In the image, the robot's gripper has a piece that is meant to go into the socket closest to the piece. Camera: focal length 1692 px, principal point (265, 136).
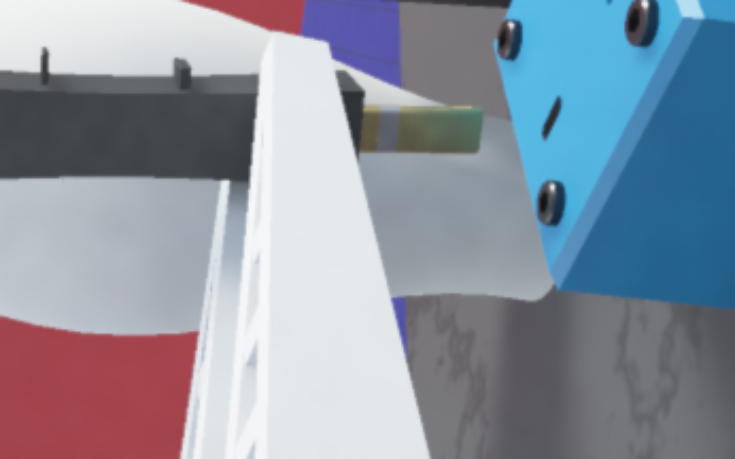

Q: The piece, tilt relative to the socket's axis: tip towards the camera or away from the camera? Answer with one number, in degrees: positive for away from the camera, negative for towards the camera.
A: 2
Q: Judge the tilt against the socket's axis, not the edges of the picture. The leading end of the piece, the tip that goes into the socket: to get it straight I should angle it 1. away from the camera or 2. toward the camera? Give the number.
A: 2
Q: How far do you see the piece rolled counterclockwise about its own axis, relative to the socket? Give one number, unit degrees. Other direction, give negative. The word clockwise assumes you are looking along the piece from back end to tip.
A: 27
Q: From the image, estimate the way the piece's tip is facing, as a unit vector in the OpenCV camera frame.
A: [0.97, 0.01, 0.23]
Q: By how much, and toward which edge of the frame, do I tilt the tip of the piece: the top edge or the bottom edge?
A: 6° toward the bottom edge
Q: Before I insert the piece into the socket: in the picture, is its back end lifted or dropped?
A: Dropped
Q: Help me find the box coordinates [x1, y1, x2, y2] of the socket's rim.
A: [542, 95, 561, 140]
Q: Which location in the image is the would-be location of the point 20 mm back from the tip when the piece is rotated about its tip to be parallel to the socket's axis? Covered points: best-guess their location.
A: (269, 103)
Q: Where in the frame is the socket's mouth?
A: (551, 118)
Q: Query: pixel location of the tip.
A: (479, 130)
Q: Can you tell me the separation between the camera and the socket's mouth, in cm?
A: 15.9 cm
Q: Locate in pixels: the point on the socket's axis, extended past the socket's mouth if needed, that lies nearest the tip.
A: (483, 109)
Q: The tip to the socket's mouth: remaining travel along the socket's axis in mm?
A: 6.7 mm
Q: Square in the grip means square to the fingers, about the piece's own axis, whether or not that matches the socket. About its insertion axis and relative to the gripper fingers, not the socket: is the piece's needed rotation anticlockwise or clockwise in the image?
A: clockwise
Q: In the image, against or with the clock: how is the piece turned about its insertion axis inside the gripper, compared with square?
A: against the clock
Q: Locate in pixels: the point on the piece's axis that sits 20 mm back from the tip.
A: (268, 127)
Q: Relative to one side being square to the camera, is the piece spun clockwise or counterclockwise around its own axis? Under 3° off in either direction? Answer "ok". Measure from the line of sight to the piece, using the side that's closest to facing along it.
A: Clockwise
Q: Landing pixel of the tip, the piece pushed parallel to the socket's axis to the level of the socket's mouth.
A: (547, 139)
